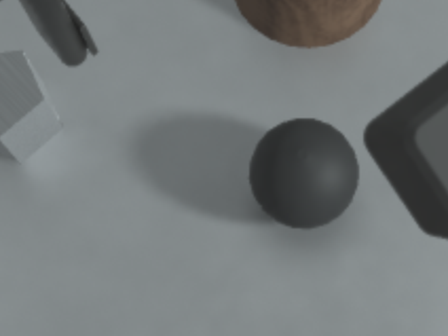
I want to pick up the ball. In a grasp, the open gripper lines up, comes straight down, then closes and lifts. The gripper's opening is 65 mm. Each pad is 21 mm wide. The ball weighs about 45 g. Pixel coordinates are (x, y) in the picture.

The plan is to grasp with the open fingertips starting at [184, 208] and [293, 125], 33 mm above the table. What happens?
A finger hits the ball on the way in.
